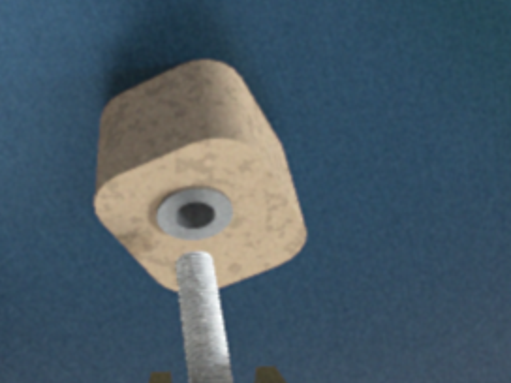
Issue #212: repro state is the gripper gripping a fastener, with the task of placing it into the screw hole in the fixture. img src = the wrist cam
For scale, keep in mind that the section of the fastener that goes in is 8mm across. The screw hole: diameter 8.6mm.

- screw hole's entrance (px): [195, 215]
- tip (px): [193, 261]
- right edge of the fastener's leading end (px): [211, 259]
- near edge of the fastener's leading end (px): [192, 250]
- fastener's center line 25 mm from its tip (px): [207, 360]
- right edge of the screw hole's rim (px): [215, 213]
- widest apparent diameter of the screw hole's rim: 41 px
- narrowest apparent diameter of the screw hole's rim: 27 px
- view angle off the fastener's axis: 51°
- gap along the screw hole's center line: 6.2 mm
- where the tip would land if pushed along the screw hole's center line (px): [191, 240]
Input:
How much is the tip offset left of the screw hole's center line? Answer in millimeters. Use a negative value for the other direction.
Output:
1.2
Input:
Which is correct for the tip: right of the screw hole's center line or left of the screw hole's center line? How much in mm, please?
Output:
left, 1.2 mm
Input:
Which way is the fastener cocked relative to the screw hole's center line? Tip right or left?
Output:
left
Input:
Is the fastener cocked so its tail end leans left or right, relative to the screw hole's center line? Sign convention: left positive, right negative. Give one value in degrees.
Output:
-2
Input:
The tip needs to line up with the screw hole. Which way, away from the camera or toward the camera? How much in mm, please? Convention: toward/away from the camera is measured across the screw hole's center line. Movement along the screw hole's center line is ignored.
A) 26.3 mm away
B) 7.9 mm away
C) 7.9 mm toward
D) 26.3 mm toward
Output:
C
